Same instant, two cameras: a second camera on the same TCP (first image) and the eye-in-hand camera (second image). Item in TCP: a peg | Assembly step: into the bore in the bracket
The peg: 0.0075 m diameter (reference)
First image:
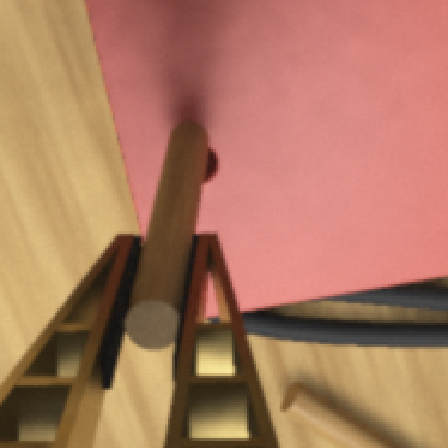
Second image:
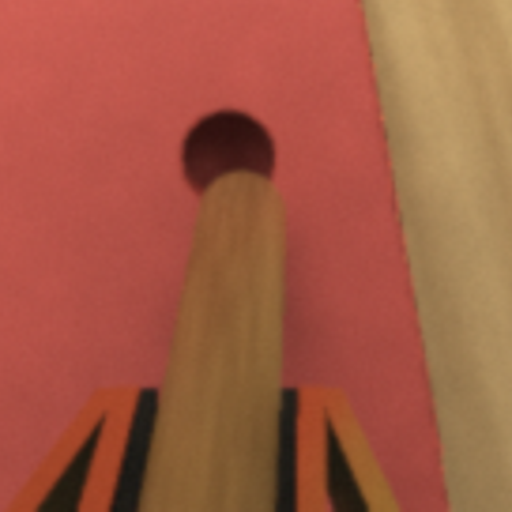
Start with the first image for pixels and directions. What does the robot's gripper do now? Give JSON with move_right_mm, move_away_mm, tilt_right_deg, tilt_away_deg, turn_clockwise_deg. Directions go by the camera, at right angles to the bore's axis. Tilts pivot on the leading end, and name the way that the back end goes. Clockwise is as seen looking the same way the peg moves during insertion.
{"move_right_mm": 2.0, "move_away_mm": 4.4, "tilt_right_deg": 0, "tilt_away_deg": 0, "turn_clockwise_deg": 0}
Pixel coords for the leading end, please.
(189, 140)
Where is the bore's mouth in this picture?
(196, 163)
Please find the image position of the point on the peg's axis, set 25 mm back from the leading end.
(177, 201)
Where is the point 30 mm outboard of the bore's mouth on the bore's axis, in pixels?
(184, 241)
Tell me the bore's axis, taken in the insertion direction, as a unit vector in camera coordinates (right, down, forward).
[-0.02, -0.27, 0.96]
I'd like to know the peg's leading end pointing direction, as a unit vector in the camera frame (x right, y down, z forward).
[-0.02, -0.27, 0.96]
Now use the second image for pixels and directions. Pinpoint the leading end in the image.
(241, 216)
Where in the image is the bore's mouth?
(227, 159)
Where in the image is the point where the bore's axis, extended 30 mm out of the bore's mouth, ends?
(206, 278)
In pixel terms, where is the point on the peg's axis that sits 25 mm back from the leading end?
(229, 323)
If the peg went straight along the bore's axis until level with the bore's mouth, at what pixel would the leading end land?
(242, 215)
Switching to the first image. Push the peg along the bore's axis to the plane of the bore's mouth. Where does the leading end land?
(189, 140)
